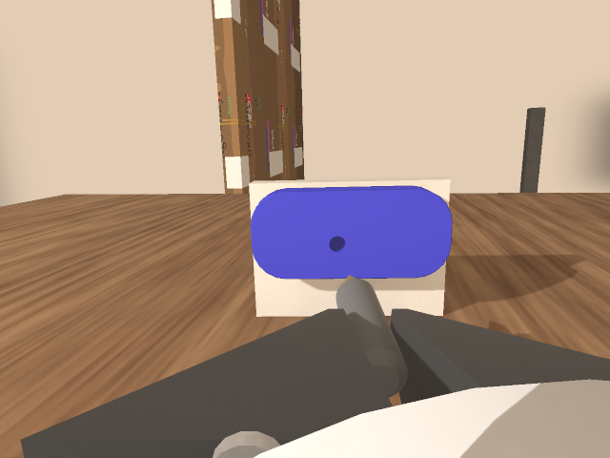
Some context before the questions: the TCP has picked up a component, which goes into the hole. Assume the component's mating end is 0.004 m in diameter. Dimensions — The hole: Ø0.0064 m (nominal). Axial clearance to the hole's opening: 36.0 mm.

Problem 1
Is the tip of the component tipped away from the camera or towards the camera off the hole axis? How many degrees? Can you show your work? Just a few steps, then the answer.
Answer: If it were straight, the component would be seen about 20° from end-on
It's seen about 21° from end-on
Its rear end leans 21 - 20 = 1° away from the camera, so its tip points towards the camera
So: Towards, 1°

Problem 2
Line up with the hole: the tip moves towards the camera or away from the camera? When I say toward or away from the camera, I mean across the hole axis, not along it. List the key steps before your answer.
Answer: Tip at [349, 276], hole at [337, 244]
Gap along the axis ≈ 36.0 mm
Pushed straight in, it lands at [343, 244]
Its miss has a component of 1.6 px away from the camera
Scale that way ≈ 2.48 px/mm
Offset = 1.6 / 2.48 = 0.6 mm
So: Towards

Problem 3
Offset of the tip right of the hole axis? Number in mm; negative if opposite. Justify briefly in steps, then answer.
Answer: Tip at [349, 276], hole at [337, 244]
Gap along the axis ≈ 36.0 mm
Pushed straight in, it lands at [343, 244]
Its miss has a component of 6.2 px right
Scale that way ≈ 2.57 px/mm
Offset = 6.2 / 2.57 = 2.4 mm
So: 2.4

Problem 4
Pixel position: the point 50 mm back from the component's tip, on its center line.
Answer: [378, 373]

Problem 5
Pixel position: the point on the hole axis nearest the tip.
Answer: [341, 275]
